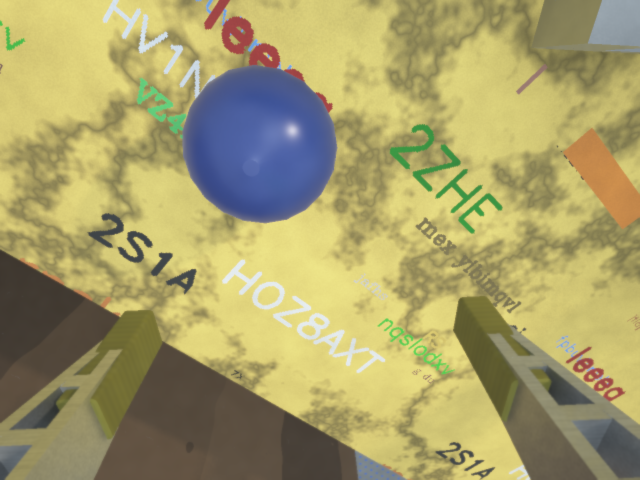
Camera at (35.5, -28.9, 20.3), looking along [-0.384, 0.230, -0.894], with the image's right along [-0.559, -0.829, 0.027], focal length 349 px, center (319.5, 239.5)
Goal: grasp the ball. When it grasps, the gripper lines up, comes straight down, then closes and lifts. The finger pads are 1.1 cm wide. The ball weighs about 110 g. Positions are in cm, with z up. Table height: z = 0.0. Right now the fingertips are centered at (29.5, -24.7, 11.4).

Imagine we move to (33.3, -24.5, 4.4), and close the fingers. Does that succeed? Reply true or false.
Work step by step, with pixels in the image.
Open fingertips: (155, 172) and (362, 164)
Their height above the table: 4.4 cm
Way in: clear.
The fingers overlap it by 2.6 cm from their tips.
Width at the pads: 6.7 cm
Once gripped, the pads press on it about 15° from head-on.
Weight: about 110 g
Center of mass: (262, 148), 0.7 cm horizontally from the middle of where it's gripped
The pads can hold that.
Answer: true
